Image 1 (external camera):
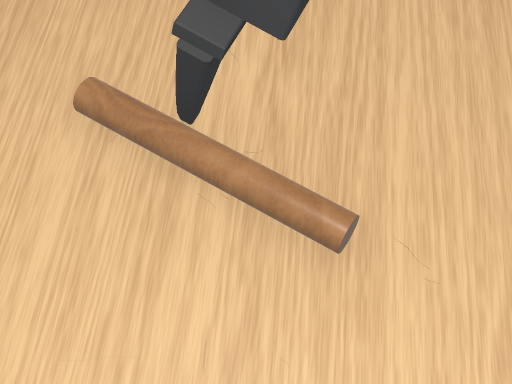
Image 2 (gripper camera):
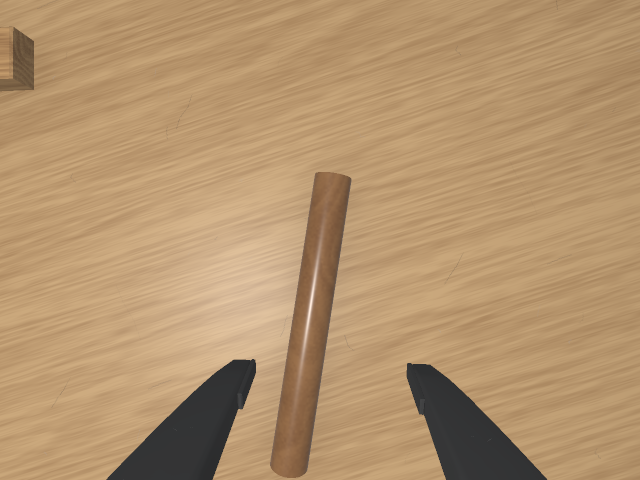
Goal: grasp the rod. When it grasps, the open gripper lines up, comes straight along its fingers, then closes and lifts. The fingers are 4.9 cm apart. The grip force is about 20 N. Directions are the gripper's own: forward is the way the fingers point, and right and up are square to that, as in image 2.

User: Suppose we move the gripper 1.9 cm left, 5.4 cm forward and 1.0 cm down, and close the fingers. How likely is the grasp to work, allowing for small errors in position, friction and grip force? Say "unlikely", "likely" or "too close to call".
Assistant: likely

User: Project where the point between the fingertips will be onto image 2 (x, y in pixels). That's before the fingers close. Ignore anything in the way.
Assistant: [292, 319]

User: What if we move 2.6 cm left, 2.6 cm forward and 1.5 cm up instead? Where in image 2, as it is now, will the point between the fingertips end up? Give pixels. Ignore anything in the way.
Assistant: [264, 294]

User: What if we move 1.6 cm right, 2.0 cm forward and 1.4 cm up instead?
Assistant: [375, 303]
